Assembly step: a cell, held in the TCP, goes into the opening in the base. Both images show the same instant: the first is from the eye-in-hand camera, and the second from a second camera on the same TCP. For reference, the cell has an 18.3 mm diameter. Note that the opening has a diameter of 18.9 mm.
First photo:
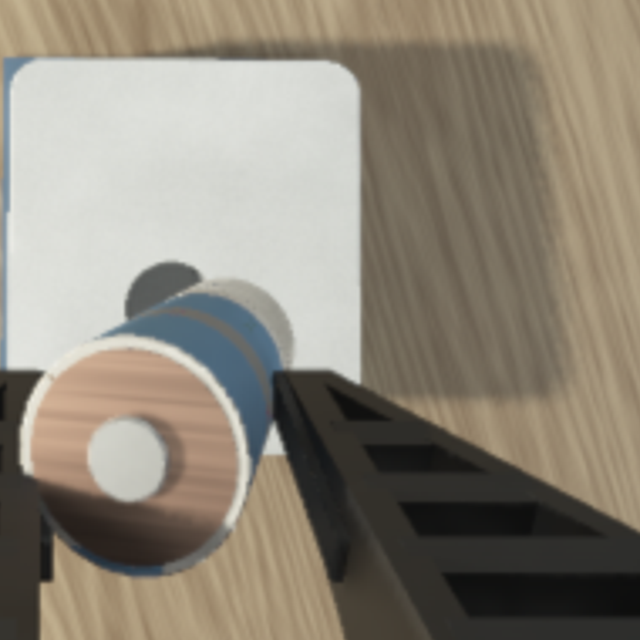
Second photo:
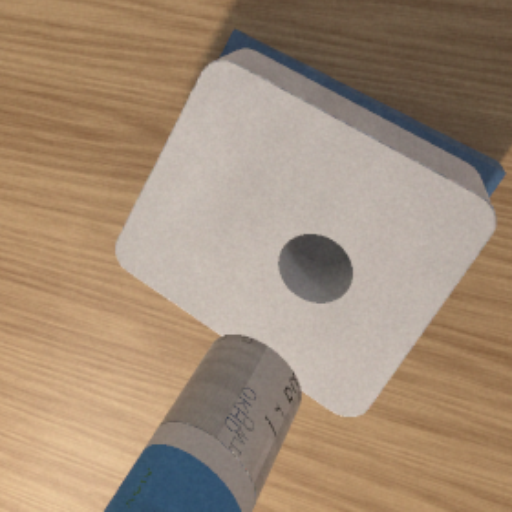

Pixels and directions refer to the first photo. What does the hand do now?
Swing the cell's rear end 18° to the right and 4° toward the bottom of the picture, pivoting on its tip. Shift the cell 5.5 mm toward the bottom of the picture. Then slide it straight in.
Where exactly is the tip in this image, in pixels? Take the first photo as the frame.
[228, 342]
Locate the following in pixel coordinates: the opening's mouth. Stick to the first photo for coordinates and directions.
[171, 308]
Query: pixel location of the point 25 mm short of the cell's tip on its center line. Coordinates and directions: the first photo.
[203, 371]
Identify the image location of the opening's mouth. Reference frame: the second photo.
[314, 268]
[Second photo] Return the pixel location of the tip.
[254, 374]
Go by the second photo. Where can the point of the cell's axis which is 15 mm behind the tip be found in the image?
[219, 438]
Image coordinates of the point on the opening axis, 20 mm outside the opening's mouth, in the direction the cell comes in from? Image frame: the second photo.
[305, 303]
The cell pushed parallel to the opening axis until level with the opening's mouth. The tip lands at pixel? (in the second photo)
[295, 256]
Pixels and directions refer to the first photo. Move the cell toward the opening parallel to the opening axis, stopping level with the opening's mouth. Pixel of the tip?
[171, 281]
